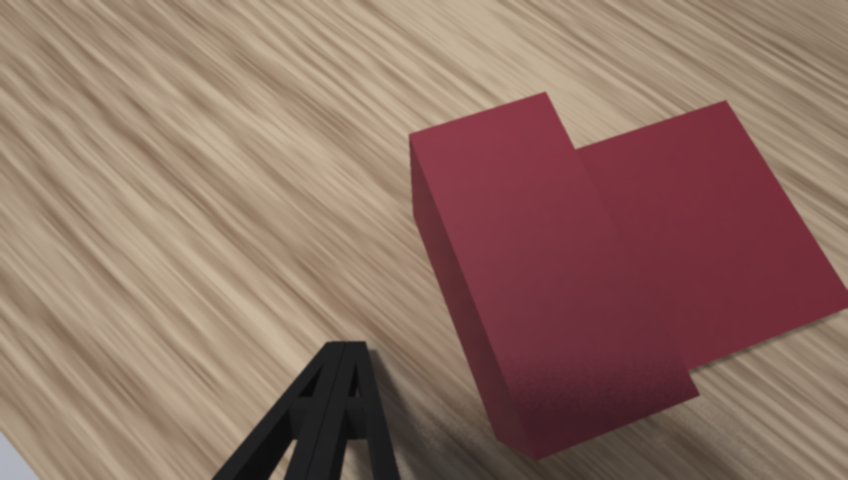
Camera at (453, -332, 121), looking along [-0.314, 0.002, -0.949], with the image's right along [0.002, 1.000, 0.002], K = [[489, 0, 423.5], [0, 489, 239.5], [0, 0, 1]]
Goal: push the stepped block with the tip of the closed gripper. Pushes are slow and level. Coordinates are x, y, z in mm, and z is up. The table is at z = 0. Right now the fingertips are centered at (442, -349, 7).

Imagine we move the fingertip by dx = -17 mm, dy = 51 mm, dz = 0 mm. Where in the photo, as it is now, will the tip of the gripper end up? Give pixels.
(562, 276)

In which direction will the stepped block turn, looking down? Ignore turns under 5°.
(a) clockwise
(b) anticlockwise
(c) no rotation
c
